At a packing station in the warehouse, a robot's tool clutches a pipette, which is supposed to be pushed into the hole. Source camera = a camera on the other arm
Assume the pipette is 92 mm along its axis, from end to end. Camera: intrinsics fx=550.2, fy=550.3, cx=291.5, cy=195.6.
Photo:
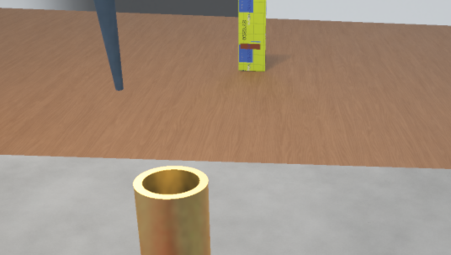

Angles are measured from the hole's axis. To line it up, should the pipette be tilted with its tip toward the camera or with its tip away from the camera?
Tilt it 6° with its tip toward the camera.

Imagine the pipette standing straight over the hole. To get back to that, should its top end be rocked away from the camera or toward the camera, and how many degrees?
Away from the camera, 6 degrees.

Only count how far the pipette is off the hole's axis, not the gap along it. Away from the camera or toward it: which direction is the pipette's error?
Toward the camera.

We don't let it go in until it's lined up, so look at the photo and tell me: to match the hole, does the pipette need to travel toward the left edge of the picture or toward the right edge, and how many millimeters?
Toward the right edge, 9.4 mm

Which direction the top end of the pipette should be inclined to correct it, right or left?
It should be inclined to the right.
